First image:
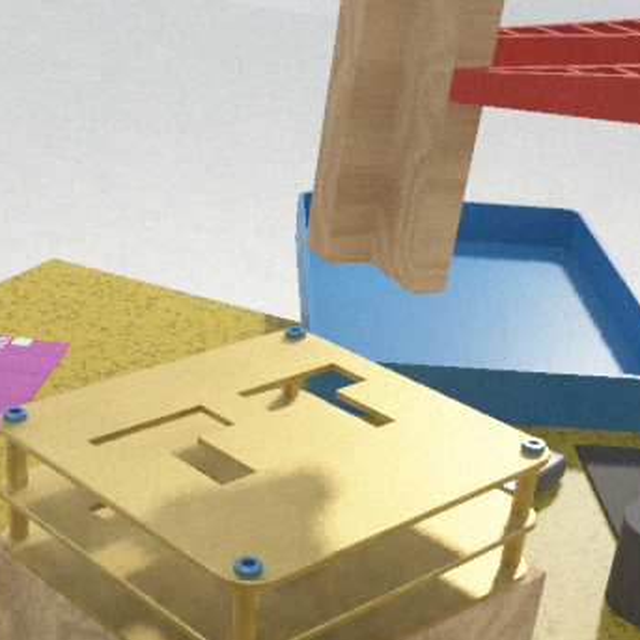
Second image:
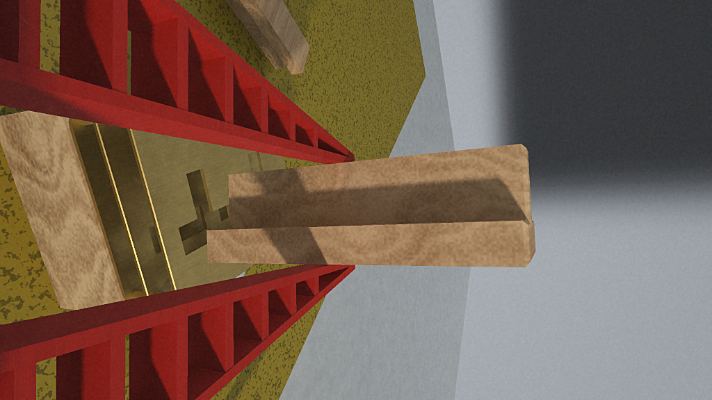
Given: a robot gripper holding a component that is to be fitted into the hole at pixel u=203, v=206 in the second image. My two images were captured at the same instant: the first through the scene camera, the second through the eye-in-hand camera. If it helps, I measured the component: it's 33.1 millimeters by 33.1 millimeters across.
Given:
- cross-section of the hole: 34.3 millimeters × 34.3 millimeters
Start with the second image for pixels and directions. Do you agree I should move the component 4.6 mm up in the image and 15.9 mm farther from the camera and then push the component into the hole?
No. Swing the component's back end 2.8 degrees farther from the camera, pivoting on its tip. Twist it 18.2 degrees counterclockwise, as seen from its back end. Then make that move, and guide it straight in.
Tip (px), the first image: (393, 270)
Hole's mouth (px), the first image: (332, 401)
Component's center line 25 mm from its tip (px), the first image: (412, 168)
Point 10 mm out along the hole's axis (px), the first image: (336, 364)
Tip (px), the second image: (235, 216)
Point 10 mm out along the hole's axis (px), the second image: (220, 206)
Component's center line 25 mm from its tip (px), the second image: (286, 214)
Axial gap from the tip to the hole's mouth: 31.3 mm
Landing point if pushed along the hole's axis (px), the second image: (176, 217)
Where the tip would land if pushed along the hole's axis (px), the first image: (378, 386)

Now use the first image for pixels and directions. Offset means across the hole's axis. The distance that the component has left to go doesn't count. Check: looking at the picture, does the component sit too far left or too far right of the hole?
Too far right

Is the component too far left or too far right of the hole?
right
